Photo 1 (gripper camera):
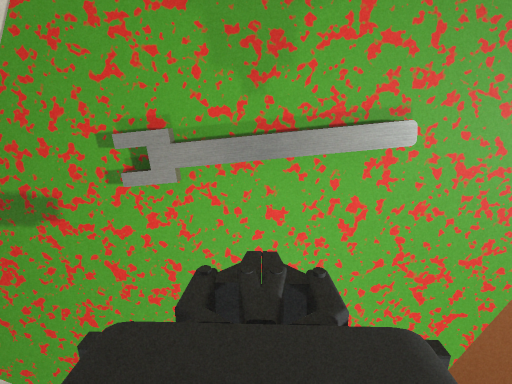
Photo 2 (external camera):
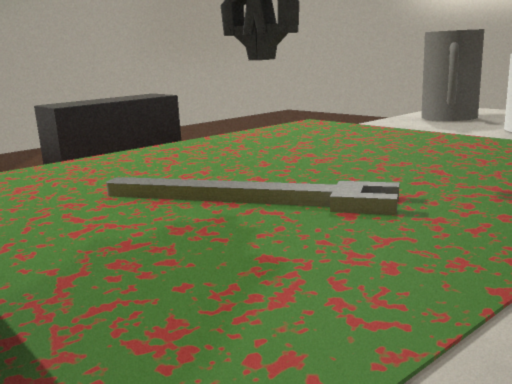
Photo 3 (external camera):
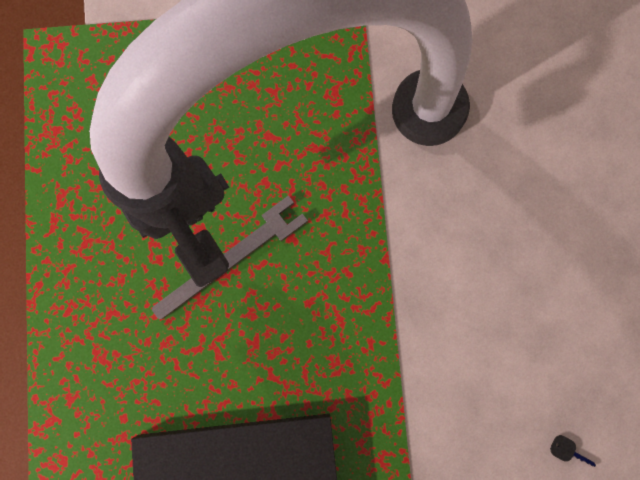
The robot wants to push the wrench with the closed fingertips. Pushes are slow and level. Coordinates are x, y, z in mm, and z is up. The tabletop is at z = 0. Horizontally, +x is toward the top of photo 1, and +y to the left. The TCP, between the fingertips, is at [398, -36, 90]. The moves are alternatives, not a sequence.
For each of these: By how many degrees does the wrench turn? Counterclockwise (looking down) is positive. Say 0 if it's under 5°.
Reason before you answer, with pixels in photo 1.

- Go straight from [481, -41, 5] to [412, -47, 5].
Center of mass: [249, 148]
Path: [271, 88] to [279, 189]
Looking along the push, its line passes 18 mm left of the center of mass.
Pushing on the left turns it clockwise.
Answer: -28

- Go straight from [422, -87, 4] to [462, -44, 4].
Center of mass: [249, 148]
Path: [336, 175] to [275, 118]
Looking along the push, its line passes 27 mm right of the center of mass.
Pushing on the right turns it counterclockwise.
Answer: 24

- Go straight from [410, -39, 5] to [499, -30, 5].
Center of mass: [249, 148]
Path: [267, 192] to [255, 57]
Looking along the push, its line passes 9 mm right of the center of mass.
Pushing on the right turns it counterclockwise.
Answer: 23

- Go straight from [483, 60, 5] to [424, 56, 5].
Center of mass: [249, 148]
Path: [120, 84] to [135, 172]
Looking along the push, its line passes 84 mm right of the center of mass.
Pushing on the right turns it counterclockwise.
Answer: 18
